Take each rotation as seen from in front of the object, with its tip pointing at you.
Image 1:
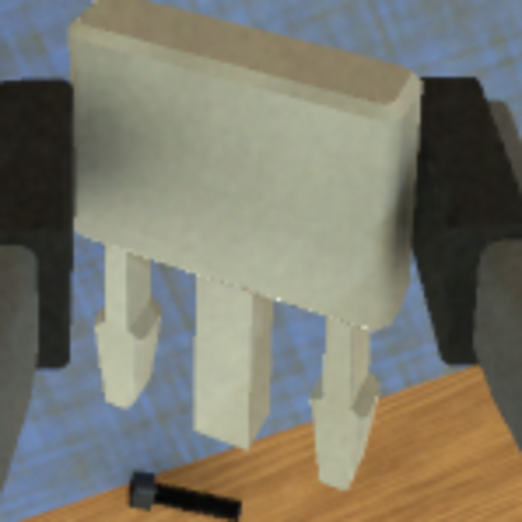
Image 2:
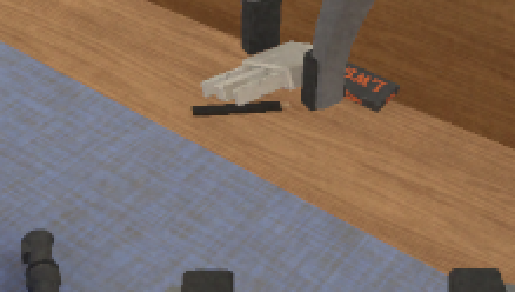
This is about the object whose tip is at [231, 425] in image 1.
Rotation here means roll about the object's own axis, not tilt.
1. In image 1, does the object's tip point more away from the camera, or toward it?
Away

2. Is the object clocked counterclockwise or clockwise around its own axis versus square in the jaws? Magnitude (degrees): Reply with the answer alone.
Counterclockwise, 27.1°
